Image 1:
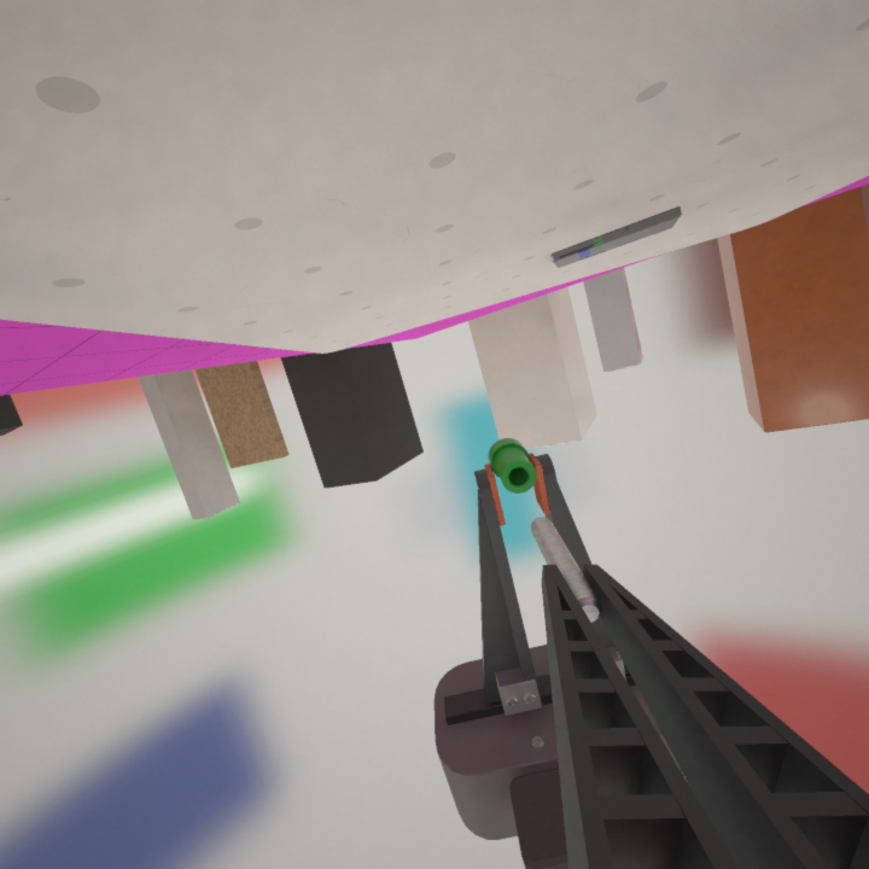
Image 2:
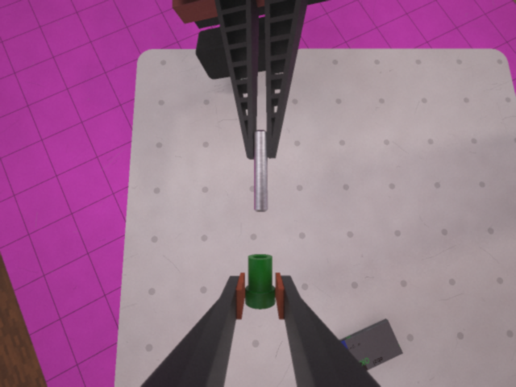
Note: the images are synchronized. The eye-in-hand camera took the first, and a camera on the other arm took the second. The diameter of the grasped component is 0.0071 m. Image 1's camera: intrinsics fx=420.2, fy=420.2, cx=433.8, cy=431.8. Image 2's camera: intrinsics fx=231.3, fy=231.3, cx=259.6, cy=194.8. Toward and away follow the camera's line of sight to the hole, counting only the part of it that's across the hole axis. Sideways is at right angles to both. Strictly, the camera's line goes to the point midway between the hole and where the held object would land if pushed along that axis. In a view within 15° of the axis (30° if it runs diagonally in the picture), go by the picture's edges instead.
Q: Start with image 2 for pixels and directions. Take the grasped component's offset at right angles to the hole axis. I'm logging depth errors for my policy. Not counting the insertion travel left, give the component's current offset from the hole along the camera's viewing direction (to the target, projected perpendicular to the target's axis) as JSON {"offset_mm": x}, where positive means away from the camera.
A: {"offset_mm": -7.1}
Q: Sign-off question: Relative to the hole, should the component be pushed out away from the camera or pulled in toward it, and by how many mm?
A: Out away from the camera, 7.1 mm
